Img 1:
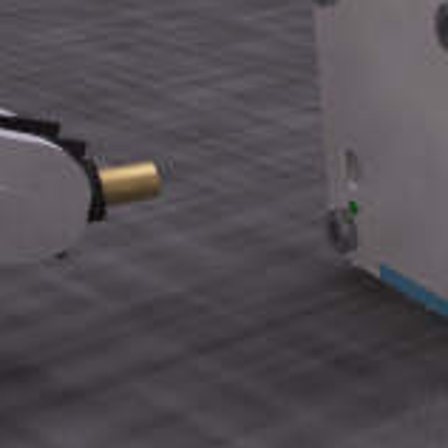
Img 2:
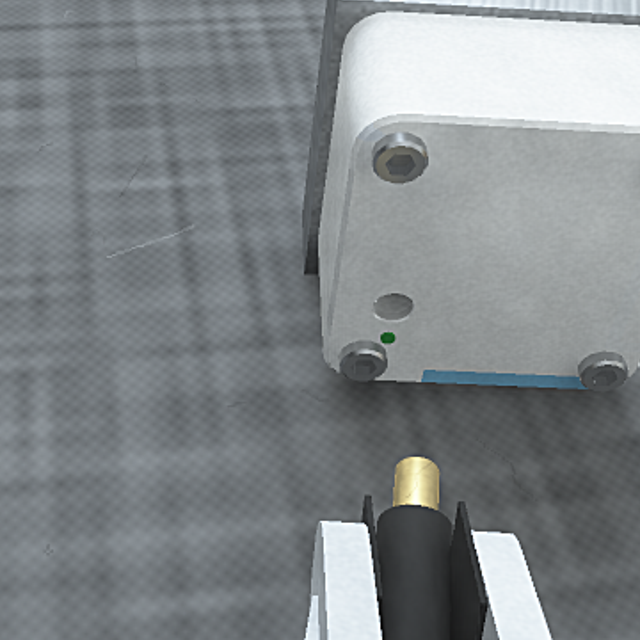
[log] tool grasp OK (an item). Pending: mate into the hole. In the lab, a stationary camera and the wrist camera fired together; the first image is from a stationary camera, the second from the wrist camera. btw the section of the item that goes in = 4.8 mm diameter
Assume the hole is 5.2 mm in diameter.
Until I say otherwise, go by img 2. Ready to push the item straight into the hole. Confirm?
No. Tilt the item's rear end 8° right, pivoting on its tip. Move the item 1 mm left and 4 mm farther from the camera. Then slide it straight in.
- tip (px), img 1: (154, 179)
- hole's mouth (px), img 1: (352, 169)
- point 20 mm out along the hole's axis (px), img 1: (217, 199)
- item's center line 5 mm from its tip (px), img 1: (114, 186)
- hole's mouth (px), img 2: (393, 308)
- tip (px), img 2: (417, 469)
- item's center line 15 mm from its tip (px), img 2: (411, 594)
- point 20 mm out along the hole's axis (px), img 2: (407, 434)
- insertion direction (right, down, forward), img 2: [0.00, -0.64, 0.77]
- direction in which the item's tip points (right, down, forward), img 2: [0.14, -0.63, 0.76]
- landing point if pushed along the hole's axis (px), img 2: (396, 284)
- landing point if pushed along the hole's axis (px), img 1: (349, 139)
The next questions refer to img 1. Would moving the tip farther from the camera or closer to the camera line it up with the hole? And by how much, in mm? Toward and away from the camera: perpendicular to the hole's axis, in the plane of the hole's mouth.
farther, 1 mm
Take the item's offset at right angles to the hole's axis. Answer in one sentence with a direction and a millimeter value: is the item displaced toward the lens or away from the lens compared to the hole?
It is displaced 1 mm toward the lens.
